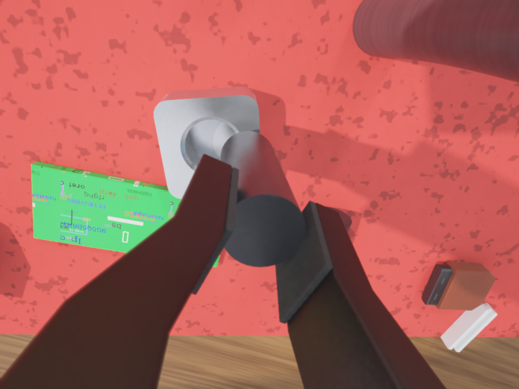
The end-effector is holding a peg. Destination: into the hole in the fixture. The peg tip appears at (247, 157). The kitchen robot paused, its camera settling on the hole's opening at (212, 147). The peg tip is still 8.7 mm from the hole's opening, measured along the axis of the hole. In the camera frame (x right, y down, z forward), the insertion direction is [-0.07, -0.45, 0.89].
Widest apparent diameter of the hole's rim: 56 px
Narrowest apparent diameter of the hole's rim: 52 px
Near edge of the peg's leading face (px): (248, 131)
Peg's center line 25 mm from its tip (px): (252, 181)
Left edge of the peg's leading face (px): (220, 156)
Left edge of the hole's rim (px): (184, 146)
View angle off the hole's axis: 19.4°
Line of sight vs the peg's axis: 20.0°
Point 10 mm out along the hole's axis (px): (210, 156)
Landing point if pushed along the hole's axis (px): (246, 150)

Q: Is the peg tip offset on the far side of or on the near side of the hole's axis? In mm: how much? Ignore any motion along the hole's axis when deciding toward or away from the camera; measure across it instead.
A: 0.5 mm to the far side

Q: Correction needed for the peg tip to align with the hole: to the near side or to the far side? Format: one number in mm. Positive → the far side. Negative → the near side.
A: -0.5

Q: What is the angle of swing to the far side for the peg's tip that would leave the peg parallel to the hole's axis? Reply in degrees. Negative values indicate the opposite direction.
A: -1.2

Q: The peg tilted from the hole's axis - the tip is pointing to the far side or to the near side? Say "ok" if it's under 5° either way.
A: ok

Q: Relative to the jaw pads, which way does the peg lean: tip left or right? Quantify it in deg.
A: 1.8° left

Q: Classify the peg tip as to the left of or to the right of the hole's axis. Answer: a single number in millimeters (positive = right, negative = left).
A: 14.9
